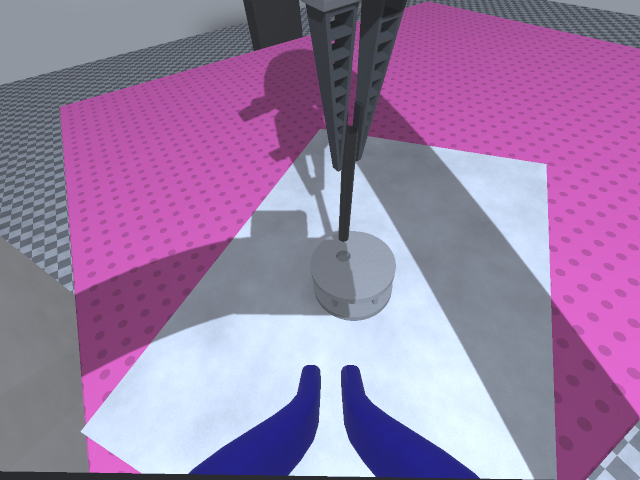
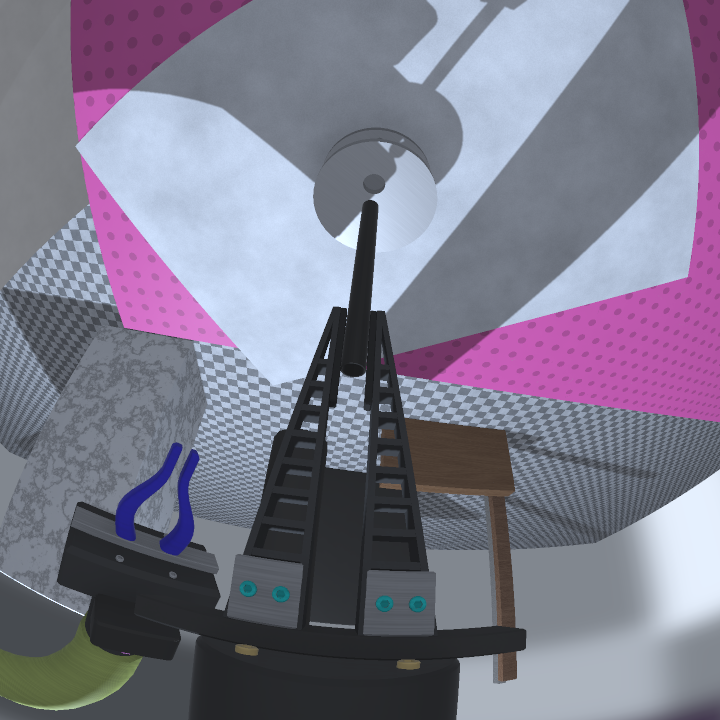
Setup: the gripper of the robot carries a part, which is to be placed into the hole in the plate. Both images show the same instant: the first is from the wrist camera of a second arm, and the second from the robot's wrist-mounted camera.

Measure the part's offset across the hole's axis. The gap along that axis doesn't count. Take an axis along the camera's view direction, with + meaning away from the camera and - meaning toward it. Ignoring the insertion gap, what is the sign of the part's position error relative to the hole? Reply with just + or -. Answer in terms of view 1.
-
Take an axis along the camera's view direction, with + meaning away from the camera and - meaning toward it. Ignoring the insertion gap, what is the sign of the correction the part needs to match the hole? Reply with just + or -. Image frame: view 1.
+
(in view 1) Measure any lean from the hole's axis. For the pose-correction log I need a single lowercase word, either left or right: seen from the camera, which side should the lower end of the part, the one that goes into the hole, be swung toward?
right
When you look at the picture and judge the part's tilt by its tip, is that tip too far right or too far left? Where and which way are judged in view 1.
The tip is too far left.
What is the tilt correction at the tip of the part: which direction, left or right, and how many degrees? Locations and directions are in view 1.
Right, 3°
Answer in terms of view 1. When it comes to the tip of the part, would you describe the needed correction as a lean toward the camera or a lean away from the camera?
Toward
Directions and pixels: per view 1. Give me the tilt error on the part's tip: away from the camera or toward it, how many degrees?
Away from the camera, 5°
